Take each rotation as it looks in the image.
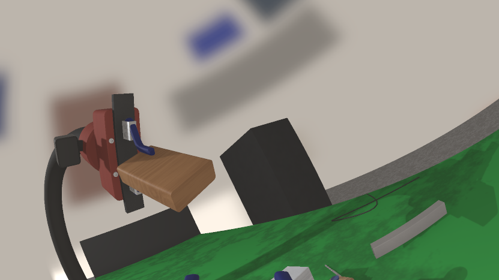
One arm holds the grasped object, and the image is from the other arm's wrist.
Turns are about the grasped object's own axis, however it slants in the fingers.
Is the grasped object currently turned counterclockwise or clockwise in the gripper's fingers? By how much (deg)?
18° counterclockwise
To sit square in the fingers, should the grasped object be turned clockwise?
Yes
